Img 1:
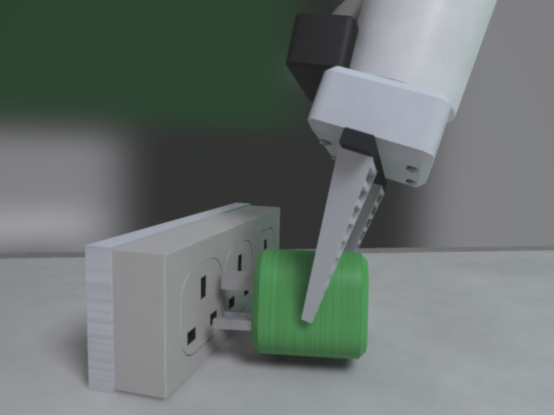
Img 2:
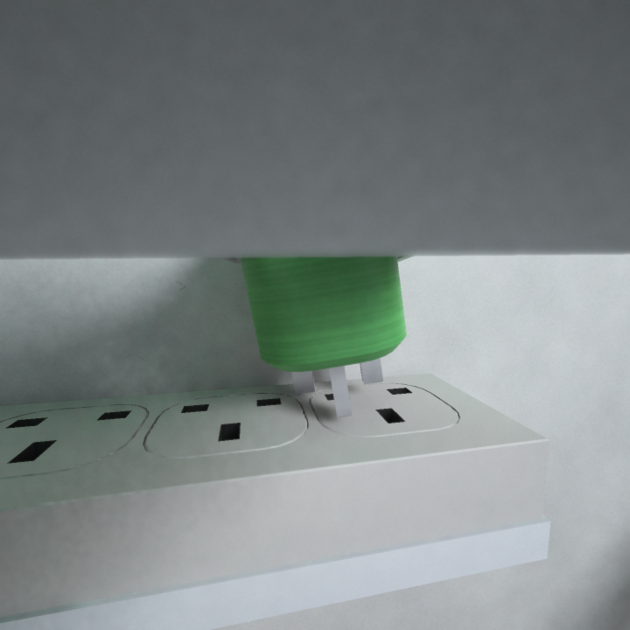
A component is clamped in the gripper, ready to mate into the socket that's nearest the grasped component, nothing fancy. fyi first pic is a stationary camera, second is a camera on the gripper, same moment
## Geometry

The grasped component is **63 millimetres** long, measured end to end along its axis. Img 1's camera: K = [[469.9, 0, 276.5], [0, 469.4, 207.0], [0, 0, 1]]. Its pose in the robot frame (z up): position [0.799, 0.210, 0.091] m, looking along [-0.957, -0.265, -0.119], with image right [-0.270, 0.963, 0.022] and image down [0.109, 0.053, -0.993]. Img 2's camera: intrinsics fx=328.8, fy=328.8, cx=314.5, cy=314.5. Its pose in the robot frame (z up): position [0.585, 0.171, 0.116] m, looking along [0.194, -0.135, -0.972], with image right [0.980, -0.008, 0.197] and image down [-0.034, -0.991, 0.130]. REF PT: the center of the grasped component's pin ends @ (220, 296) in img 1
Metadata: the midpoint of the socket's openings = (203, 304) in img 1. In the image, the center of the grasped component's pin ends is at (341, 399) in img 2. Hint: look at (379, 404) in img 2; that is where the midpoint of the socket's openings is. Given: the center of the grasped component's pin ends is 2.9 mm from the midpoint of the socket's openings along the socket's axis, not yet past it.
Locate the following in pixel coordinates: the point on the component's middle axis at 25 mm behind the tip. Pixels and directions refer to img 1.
(276, 299)
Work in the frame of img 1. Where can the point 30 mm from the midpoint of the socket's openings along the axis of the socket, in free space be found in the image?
(271, 312)
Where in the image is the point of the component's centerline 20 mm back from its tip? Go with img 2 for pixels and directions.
(330, 334)
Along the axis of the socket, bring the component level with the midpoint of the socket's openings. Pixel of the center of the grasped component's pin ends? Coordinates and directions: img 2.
(341, 408)
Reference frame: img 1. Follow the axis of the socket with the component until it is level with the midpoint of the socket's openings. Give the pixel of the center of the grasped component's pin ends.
(214, 296)
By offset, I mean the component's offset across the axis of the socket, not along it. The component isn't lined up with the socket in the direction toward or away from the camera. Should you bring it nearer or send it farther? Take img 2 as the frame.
Farther
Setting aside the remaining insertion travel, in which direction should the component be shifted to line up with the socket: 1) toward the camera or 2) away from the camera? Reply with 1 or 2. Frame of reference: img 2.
2
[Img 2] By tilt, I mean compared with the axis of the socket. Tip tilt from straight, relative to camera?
3.5° away from the camera.
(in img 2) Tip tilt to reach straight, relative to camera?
3.5° toward the camera.
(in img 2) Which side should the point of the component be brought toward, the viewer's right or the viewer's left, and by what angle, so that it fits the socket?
The viewer's left, 8.7°
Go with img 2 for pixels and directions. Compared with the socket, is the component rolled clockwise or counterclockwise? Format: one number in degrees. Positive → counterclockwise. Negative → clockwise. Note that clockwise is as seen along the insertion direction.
-11.7
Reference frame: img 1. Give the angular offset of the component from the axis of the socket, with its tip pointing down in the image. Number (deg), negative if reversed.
3.5
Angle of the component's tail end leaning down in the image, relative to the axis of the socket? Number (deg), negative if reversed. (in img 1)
-3.5
